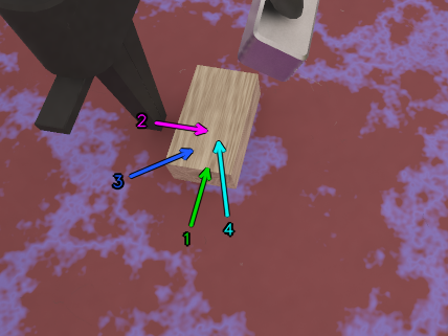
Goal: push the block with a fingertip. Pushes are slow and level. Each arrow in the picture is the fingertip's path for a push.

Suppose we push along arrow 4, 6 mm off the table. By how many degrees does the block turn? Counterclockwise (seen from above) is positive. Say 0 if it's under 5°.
0

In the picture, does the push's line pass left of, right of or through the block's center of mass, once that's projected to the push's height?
Through it

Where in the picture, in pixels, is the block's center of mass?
(216, 126)

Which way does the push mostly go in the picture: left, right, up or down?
up

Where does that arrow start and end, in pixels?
From (227, 215) to (218, 142)
